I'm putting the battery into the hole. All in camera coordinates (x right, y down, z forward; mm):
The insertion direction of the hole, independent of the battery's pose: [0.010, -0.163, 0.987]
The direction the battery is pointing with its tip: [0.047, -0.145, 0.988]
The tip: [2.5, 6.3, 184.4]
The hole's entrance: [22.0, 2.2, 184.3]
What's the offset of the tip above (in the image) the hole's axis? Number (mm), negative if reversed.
-4
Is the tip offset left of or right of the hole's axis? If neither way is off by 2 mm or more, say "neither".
left
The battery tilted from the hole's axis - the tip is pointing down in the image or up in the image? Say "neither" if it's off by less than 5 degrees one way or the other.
neither
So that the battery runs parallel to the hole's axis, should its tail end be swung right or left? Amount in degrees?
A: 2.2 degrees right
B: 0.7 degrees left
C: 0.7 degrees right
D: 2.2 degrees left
A
